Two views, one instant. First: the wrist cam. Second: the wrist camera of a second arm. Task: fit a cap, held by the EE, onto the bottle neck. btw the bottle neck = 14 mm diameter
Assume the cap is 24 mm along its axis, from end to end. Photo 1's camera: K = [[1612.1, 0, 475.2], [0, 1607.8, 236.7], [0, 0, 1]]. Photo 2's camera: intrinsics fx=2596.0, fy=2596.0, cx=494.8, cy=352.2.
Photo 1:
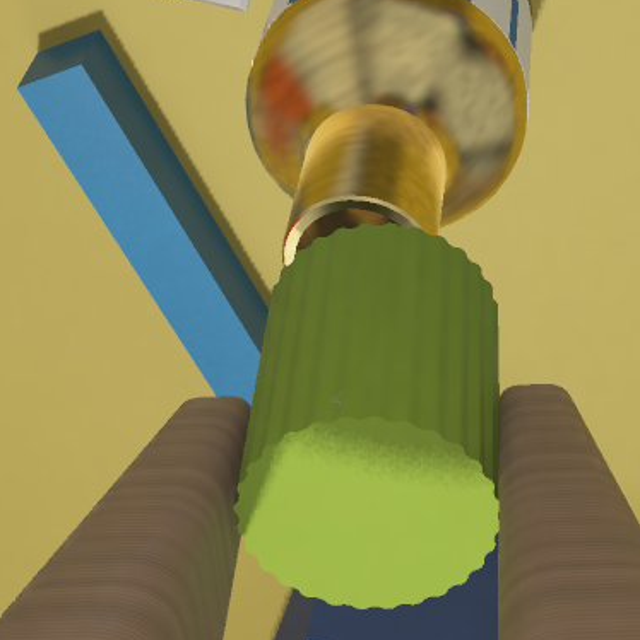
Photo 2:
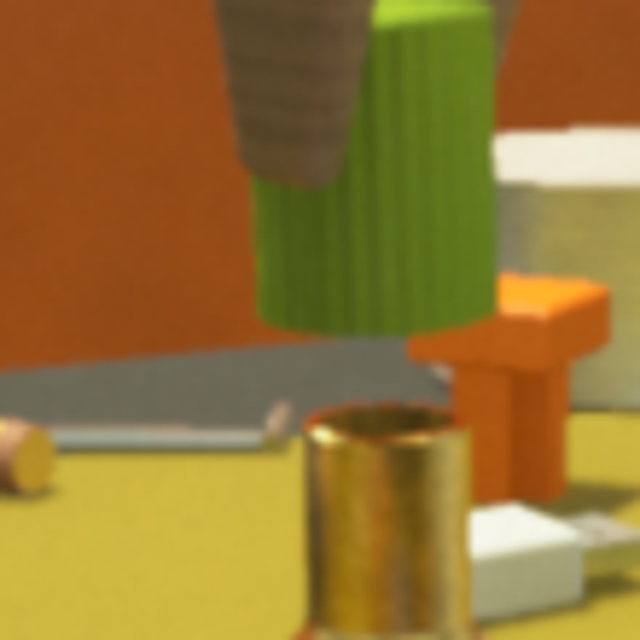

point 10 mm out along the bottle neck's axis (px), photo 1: (344, 328)
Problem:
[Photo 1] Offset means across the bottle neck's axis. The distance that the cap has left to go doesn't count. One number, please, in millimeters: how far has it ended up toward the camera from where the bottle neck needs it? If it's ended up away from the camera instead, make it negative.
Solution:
+2.0 mm
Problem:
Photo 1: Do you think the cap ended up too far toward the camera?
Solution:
Yes
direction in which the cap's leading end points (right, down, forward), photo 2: [0.02, 0.97, 0.24]
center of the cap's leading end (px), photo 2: (378, 309)
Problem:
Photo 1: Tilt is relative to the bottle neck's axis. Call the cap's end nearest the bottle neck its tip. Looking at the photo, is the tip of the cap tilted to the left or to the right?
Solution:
To the left.
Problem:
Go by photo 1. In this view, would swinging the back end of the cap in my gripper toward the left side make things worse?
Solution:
No
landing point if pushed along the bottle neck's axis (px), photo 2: (380, 431)
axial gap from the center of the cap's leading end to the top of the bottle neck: 10.1 mm
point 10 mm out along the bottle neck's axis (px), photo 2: (385, 302)
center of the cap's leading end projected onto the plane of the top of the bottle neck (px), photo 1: (395, 249)
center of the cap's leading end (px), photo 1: (384, 317)
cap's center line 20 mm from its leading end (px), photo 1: (371, 479)
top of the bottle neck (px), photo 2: (386, 420)
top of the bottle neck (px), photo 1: (357, 261)
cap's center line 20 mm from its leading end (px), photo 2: (369, 62)
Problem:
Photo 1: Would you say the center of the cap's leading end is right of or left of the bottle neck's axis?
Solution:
right
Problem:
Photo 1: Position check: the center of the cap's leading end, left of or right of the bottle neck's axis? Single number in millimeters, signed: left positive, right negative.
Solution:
-3.1
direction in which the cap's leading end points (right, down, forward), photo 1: [0.00, -0.57, 0.82]
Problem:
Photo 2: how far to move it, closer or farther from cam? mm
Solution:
farther, 3.7 mm
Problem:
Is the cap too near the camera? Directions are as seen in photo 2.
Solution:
Yes
